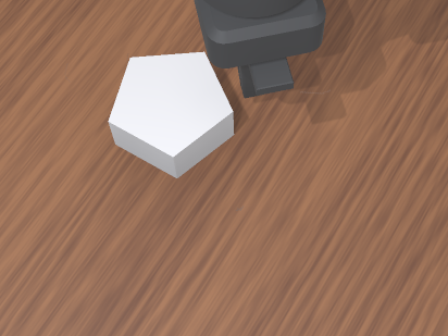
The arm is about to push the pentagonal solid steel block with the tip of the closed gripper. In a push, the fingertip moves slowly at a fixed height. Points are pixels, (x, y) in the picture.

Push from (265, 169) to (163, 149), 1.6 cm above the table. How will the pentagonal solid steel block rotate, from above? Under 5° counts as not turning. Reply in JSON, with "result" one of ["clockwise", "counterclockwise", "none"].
{"result": "clockwise"}
